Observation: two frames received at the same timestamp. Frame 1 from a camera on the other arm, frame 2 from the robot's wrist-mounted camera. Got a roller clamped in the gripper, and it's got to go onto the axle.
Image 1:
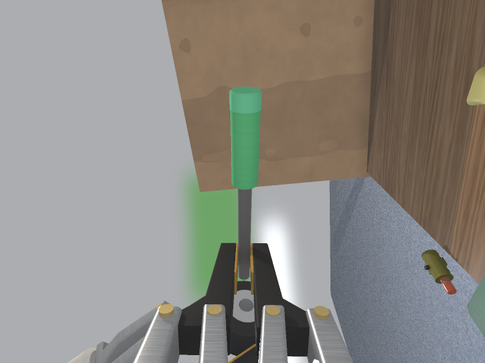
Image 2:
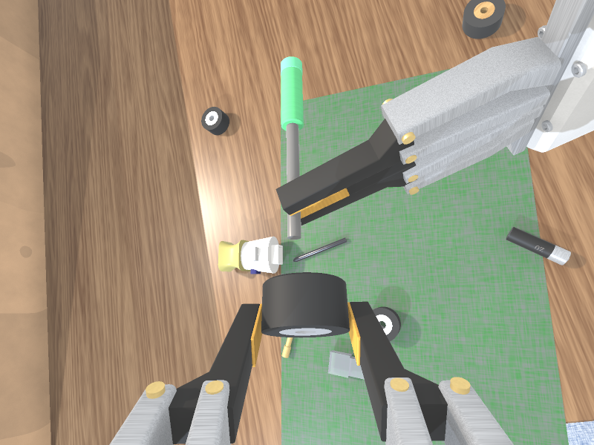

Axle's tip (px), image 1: (244, 275)
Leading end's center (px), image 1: (246, 305)
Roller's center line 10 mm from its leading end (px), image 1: (244, 316)
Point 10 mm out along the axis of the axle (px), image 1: (243, 287)
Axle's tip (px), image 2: (294, 237)
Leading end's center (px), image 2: (304, 284)
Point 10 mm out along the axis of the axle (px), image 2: (294, 260)
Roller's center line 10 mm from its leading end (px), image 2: (304, 308)
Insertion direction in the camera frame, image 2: [-0.02, -0.95, 0.32]
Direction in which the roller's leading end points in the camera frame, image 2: [-0.01, -0.90, 0.43]
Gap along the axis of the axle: 20.1 mm
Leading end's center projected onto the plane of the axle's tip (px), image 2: (303, 237)
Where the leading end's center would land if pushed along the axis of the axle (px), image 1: (246, 280)
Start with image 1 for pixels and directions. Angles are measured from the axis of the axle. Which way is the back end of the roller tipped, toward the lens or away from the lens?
Toward the lens
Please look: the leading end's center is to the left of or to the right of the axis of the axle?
Right
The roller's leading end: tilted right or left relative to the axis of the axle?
Right
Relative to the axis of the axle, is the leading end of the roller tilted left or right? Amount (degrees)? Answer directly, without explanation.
6 deg right
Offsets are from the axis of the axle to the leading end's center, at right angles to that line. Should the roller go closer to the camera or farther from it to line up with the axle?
Farther
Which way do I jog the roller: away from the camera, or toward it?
away
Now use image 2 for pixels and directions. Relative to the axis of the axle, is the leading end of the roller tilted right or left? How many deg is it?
0 deg
